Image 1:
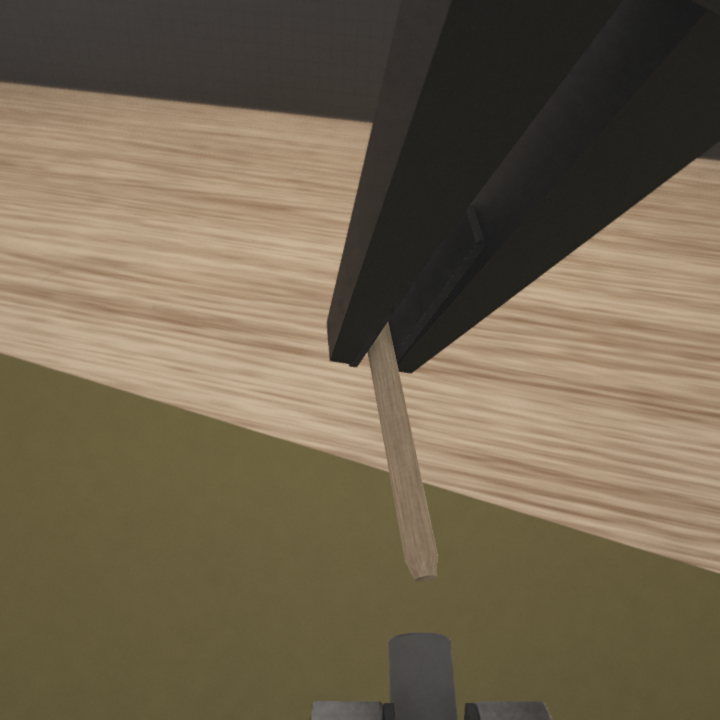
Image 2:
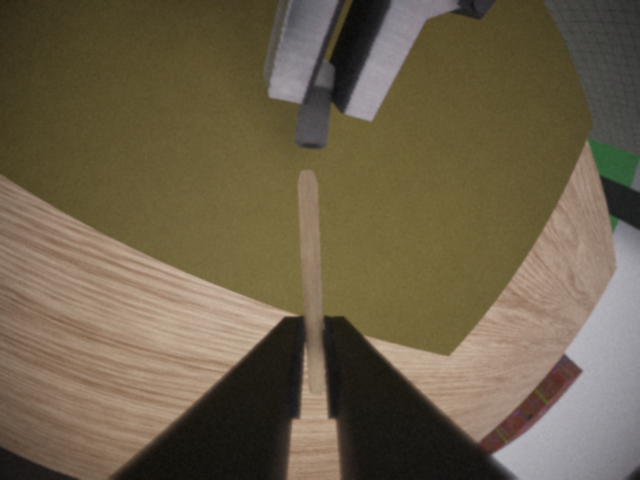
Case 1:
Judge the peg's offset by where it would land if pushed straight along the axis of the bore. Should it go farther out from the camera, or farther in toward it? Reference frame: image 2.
Farther out from the camera, 3 mm.

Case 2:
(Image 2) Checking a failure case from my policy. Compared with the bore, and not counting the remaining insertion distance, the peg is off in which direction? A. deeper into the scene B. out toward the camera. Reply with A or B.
B

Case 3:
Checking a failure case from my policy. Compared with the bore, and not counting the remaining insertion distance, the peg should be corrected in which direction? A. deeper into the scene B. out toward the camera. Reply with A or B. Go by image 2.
A

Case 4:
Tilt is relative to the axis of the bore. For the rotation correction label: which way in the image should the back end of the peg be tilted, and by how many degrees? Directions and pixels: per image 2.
Left, 9°

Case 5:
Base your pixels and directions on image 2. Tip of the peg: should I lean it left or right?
Right.

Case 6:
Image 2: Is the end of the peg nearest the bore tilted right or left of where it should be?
left
